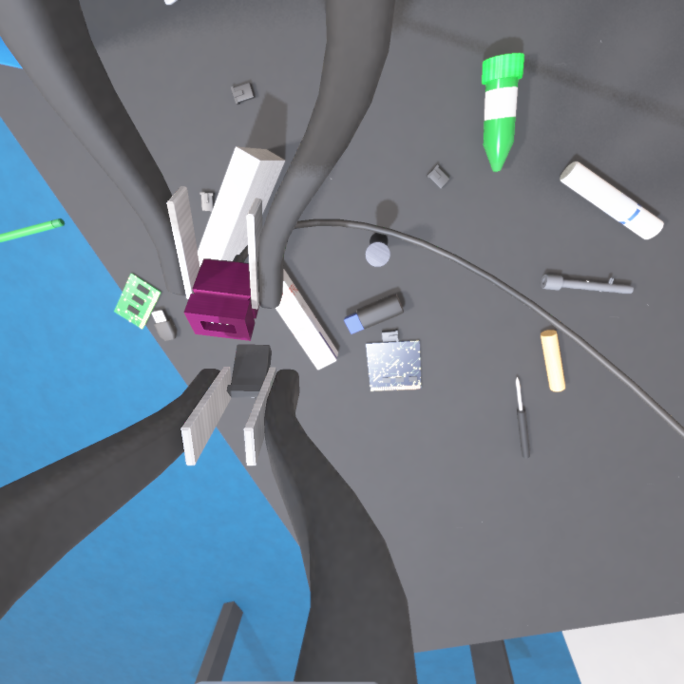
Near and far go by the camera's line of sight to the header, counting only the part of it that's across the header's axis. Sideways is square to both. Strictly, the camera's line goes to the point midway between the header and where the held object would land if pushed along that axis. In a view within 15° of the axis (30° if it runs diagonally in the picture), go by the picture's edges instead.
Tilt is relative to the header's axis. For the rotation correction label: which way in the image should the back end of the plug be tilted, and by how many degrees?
Left, 5°
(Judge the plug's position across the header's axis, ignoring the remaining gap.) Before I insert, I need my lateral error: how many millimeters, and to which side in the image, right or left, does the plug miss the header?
12.6 mm, right
